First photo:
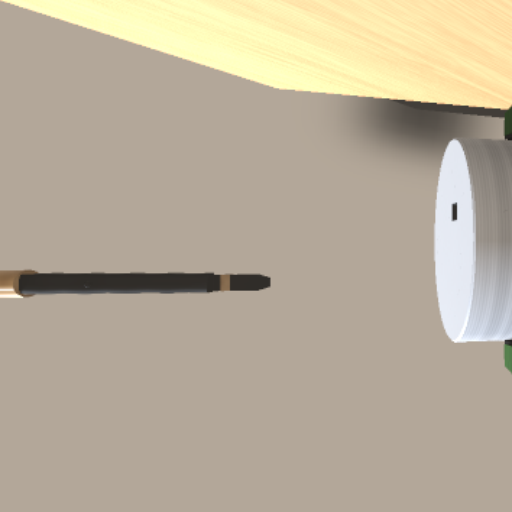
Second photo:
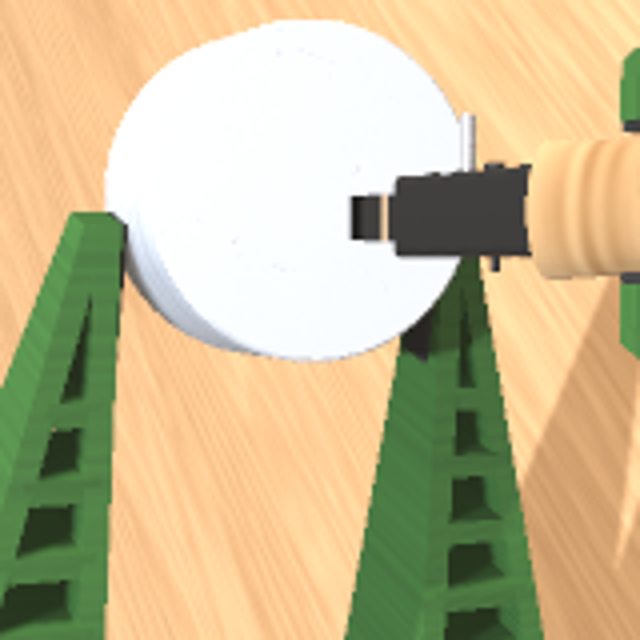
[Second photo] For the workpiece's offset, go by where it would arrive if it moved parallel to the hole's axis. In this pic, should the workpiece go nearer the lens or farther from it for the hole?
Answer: Farther

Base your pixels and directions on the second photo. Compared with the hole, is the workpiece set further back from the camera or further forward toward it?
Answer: Further forward
